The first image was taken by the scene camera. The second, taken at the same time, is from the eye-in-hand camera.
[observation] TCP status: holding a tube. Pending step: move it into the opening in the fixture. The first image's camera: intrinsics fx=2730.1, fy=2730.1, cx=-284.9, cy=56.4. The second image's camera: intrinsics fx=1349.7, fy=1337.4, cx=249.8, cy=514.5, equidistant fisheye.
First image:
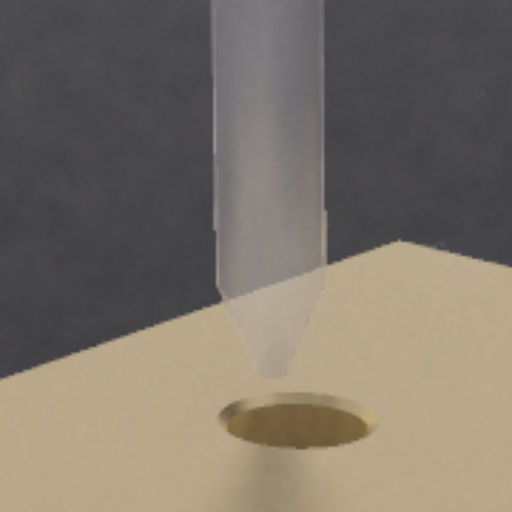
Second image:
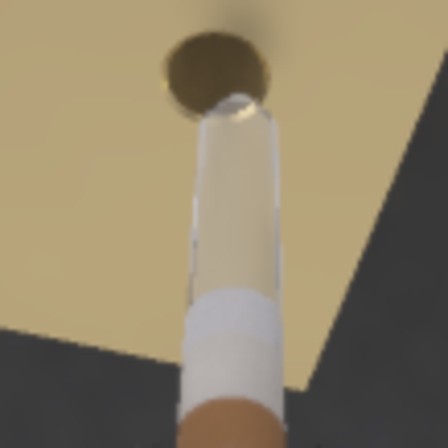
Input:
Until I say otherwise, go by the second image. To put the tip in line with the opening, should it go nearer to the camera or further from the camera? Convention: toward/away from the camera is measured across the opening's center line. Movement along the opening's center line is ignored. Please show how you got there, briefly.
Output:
The second image: tip at (239, 100), opening at (215, 78)
The first image: tip at (272, 374), opening at (297, 419)
Let g be the gap along the axis, d the offset away from the second image's camera, and s the offset to the right in the second image
s ≈ 3.4 mm
In the second image it looks 2.8 mm out along the axis: 0.47 g + 0.88 d - 0.02 s = 2.8
In the first image it looks 4.3 mm out along the axis: 0.93 g + 0.32 d + 0.16 s = 4.3
Solving: g = 3.6 mm, d = 1.4 mm
Final answer: Nearer
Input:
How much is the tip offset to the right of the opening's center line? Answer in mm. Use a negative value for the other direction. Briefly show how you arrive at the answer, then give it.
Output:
Tip at (239, 100), opening at (215, 78)
Gap along the axis ≈ 3.5 mm
Pushed straight in, it lands at (239, 88)
Its miss has a component of 25.1 px to the right
Scale that way ≈ 7.32 px/mm
Offset = 25.1 / 7.32 = 3.4 mm
Final answer: 3.4
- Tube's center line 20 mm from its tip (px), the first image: (269, 175)
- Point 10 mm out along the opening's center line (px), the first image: (296, 320)
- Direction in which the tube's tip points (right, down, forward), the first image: [0.06, 0.97, 0.22]
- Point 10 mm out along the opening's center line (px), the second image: (212, 114)
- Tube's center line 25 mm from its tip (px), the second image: (236, 200)
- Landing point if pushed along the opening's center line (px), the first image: (272, 408)
